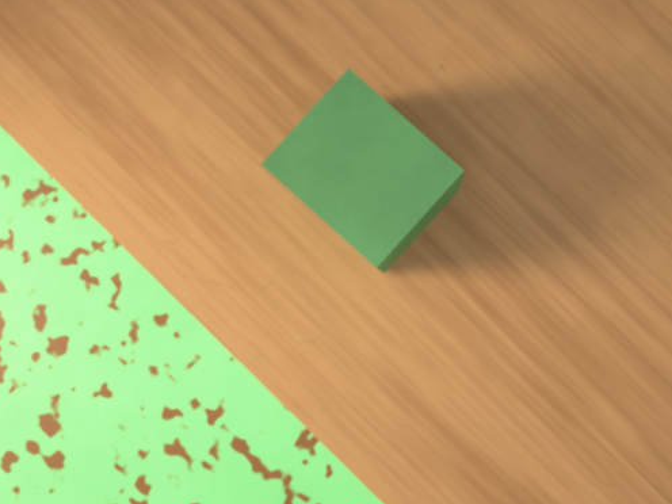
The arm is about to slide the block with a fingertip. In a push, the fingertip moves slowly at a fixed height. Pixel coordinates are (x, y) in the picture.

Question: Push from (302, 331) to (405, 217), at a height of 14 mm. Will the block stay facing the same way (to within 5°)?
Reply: No
